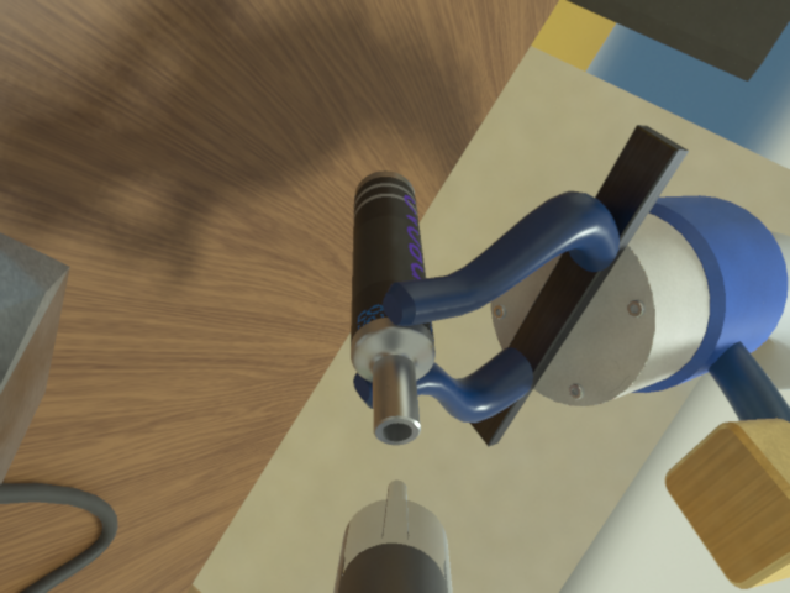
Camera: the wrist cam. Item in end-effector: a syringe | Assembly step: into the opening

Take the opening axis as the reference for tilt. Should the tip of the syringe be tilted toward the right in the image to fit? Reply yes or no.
no

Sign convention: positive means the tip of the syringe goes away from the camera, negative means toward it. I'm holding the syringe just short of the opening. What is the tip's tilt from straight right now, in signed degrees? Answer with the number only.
28

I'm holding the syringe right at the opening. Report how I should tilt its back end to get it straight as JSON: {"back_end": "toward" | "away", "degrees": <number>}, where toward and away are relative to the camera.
{"back_end": "away", "degrees": 28}

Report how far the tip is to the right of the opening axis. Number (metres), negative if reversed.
-0.0006

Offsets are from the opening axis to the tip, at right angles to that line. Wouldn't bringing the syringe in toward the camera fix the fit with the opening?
Yes

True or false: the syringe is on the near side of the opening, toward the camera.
False

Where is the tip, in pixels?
(397, 488)

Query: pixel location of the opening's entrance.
(397, 432)

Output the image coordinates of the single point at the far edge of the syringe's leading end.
(397, 497)

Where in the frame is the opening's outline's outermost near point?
(396, 422)

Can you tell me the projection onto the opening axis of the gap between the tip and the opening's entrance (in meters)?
0.0047

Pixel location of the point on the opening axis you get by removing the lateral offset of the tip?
(398, 451)

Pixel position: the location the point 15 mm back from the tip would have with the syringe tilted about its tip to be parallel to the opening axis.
(400, 555)

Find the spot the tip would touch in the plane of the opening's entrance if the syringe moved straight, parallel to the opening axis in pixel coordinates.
(396, 470)
